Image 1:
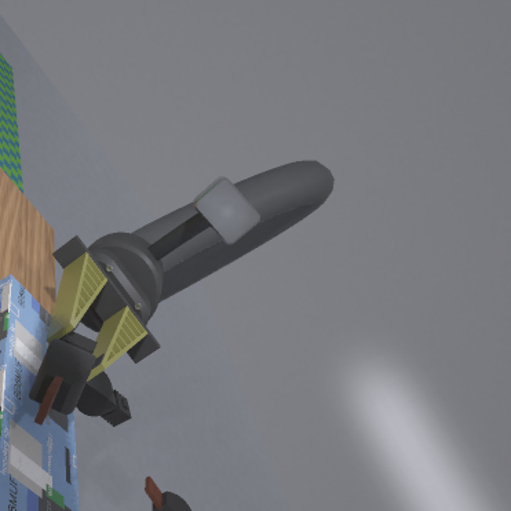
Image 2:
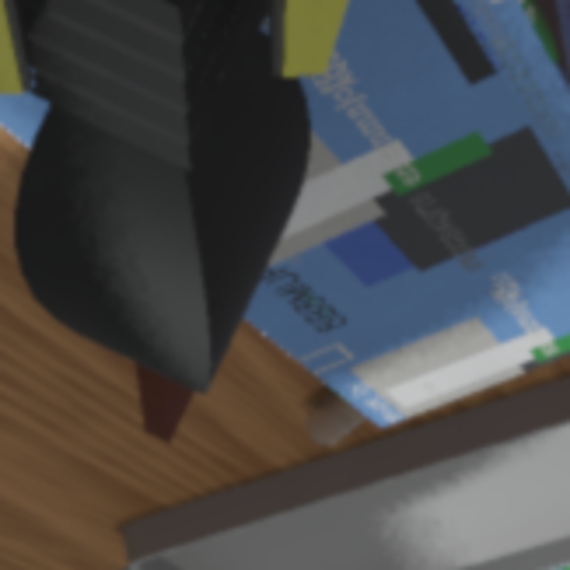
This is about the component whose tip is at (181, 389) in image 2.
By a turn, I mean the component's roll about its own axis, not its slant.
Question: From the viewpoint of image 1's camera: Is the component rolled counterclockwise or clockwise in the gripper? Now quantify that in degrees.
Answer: 30° counterclockwise

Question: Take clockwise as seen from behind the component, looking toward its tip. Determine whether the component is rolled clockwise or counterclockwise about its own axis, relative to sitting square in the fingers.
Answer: Clockwise

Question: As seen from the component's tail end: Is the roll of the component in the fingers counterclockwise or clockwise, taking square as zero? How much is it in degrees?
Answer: 30° clockwise
